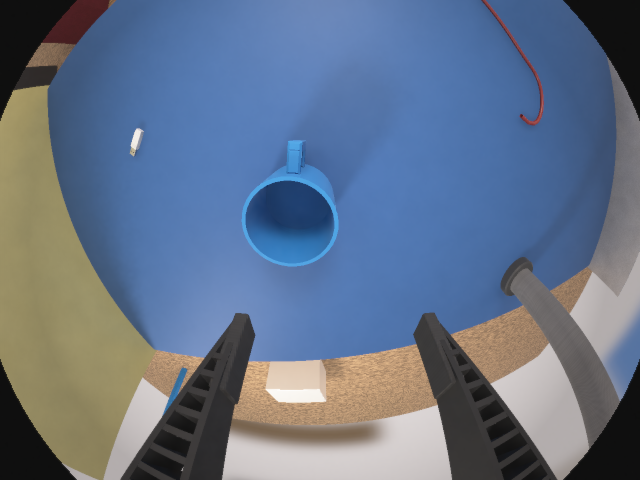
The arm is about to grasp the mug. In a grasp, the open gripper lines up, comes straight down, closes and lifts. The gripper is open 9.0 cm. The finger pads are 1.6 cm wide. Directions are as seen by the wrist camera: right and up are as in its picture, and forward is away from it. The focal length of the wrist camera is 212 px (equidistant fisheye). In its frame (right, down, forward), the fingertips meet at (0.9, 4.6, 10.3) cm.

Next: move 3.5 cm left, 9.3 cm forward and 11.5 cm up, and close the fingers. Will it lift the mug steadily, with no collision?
Yes.
